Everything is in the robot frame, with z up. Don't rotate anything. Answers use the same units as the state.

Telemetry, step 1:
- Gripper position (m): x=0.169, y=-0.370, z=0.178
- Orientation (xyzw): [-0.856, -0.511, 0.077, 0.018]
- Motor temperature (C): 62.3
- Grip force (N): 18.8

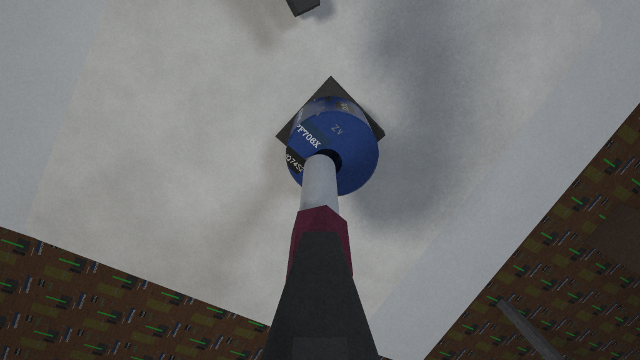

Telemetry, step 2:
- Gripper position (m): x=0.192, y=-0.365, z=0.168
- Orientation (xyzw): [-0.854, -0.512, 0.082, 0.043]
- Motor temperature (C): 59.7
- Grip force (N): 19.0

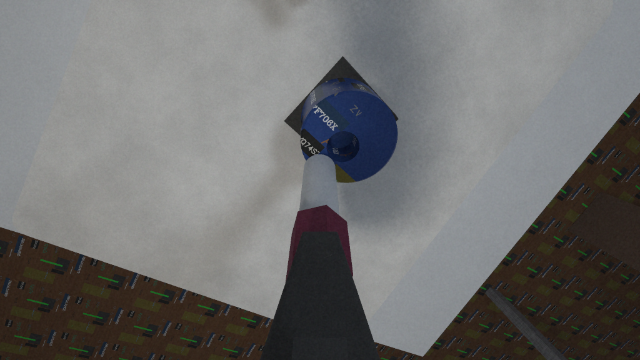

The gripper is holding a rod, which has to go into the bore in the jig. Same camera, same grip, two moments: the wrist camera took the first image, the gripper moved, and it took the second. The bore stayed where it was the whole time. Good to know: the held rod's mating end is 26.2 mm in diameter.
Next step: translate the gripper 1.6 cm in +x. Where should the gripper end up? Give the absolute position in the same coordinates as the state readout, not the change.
x=0.208, y=-0.365, z=0.168
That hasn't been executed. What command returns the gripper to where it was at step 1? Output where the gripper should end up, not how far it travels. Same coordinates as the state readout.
x=0.169, y=-0.370, z=0.178
